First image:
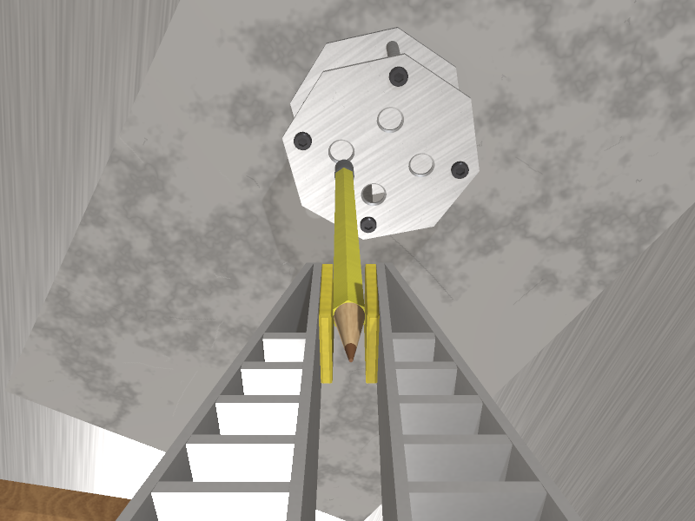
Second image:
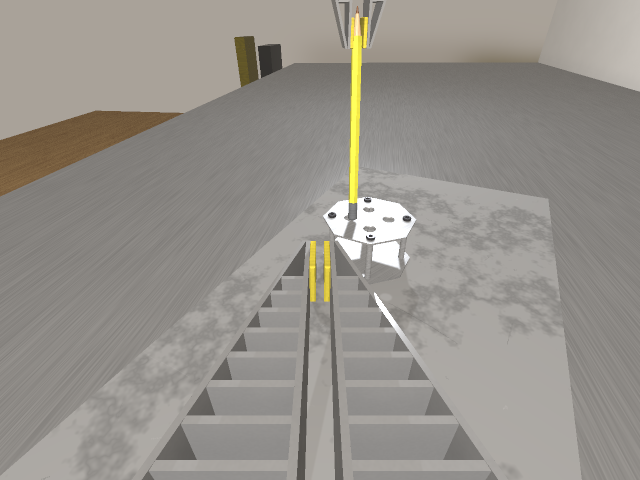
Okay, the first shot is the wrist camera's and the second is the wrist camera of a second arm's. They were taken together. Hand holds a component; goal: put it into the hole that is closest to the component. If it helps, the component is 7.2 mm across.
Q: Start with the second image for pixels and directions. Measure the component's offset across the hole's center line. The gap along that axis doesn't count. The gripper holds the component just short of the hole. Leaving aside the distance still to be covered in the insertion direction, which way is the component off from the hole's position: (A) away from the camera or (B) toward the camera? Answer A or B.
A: B

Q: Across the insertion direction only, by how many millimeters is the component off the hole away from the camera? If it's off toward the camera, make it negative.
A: -5.5 mm

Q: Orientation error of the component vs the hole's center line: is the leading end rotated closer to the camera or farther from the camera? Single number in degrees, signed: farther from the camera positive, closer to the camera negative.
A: -12

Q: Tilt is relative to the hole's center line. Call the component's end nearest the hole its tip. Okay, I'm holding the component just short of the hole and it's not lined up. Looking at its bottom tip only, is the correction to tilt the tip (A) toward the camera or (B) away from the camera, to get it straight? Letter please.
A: B

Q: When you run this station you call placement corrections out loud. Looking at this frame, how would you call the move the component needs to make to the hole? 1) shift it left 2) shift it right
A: 1

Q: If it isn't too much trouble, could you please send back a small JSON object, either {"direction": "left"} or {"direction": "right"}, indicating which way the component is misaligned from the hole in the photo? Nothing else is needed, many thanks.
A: {"direction": "right"}

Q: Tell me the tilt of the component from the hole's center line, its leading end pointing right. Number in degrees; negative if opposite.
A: 1
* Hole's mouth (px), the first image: [341, 151]
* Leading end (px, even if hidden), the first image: [344, 168]
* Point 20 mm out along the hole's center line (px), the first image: [340, 174]
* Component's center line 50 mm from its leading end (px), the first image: [345, 204]
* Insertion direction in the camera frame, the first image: [0.00, -0.55, 0.84]
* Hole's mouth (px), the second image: [350, 217]
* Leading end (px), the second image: [352, 219]
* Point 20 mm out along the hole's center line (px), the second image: [351, 196]
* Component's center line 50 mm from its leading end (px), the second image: [354, 156]
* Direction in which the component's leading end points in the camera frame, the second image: [0.02, 0.93, 0.38]
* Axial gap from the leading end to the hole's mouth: 1.9 mm
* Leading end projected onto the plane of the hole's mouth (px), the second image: [352, 221]
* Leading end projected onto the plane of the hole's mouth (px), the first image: [344, 165]

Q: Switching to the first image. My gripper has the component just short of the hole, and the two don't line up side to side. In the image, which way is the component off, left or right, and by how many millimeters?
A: Right, 1.2 mm

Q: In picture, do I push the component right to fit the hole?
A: No

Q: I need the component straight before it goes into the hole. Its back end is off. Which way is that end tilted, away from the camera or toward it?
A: Toward the camera.

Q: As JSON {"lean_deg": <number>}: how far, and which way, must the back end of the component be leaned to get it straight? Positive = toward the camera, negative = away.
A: {"lean_deg": -12}

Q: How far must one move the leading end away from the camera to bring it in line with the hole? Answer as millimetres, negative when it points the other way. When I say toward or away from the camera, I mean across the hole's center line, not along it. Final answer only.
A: -5.8

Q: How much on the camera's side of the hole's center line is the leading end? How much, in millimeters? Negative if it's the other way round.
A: -5.8
